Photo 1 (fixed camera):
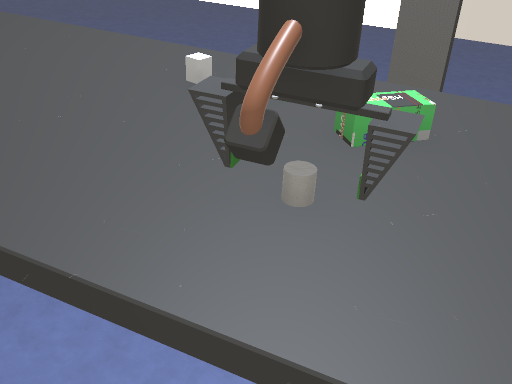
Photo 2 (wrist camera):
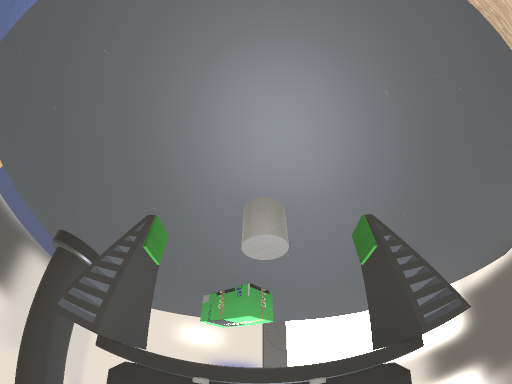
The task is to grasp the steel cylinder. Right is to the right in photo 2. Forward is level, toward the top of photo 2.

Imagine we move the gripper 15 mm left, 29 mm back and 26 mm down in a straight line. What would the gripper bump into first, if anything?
Nothing
